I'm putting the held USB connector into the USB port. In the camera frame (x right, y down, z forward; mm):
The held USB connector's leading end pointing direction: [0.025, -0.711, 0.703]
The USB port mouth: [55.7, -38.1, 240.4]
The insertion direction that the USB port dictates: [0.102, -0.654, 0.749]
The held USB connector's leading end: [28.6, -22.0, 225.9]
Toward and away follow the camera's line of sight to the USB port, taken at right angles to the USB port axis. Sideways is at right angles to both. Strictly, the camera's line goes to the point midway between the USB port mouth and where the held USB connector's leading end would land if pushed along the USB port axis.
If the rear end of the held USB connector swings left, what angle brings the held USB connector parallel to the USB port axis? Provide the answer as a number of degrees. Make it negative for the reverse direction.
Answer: 4
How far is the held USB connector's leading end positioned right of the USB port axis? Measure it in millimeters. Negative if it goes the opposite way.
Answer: -25
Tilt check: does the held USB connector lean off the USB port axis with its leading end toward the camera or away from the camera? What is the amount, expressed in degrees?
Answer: toward, 5 degrees
